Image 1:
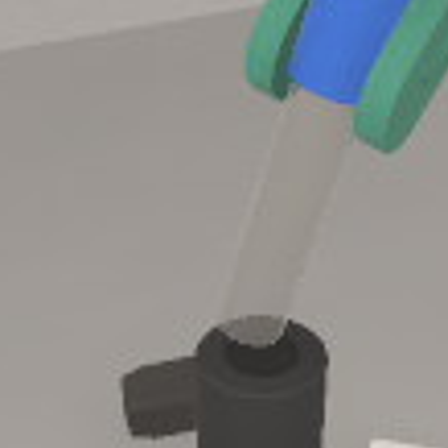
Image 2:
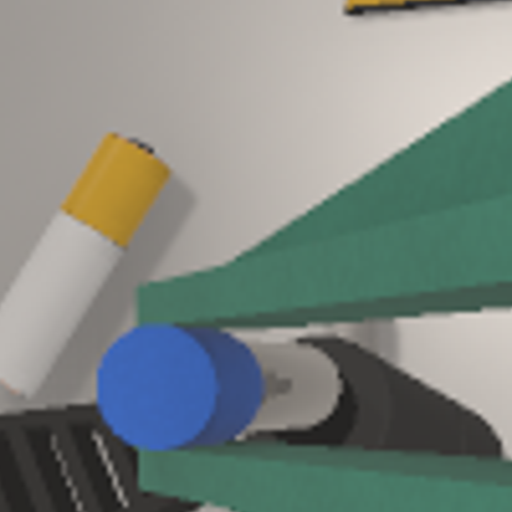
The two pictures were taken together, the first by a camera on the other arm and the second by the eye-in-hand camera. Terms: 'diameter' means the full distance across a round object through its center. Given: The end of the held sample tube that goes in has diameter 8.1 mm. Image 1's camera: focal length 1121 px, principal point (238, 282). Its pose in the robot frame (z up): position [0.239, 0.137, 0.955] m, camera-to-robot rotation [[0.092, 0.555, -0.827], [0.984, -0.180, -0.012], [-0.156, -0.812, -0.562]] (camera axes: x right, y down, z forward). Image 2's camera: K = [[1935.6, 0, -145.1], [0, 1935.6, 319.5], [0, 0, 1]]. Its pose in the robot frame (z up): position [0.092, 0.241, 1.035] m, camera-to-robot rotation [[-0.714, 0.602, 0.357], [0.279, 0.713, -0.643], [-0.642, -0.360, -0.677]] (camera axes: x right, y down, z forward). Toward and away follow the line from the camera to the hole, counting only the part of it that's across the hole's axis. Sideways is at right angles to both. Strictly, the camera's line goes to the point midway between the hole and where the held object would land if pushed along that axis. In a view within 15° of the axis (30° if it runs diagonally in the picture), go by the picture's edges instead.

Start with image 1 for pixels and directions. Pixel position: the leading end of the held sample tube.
(247, 327)

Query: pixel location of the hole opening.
(261, 352)

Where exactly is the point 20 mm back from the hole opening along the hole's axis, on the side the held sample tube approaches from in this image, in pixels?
(265, 206)

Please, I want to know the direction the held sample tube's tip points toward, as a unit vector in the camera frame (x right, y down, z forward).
[-0.28, 0.82, 0.51]

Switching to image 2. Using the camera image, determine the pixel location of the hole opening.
(312, 411)

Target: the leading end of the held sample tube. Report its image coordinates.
(300, 385)

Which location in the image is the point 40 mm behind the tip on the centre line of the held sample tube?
(174, 387)

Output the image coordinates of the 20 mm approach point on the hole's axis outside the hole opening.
(222, 368)

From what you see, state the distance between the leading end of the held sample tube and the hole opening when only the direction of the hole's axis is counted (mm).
3 mm

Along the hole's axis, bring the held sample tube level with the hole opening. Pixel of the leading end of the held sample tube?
(313, 392)

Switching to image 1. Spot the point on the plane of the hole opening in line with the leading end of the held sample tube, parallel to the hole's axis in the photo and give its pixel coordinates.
(247, 347)

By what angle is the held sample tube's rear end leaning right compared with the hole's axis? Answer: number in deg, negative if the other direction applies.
+15

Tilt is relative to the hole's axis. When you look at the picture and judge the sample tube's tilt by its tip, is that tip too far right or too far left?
The tip is too far left.

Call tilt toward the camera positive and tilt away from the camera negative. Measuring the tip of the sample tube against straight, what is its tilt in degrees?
+3°

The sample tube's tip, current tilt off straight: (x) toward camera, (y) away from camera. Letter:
x

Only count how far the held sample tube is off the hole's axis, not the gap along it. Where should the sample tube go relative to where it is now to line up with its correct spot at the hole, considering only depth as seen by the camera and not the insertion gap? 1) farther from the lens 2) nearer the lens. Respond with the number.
2

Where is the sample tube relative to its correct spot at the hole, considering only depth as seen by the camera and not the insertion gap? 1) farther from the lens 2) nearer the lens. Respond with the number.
1
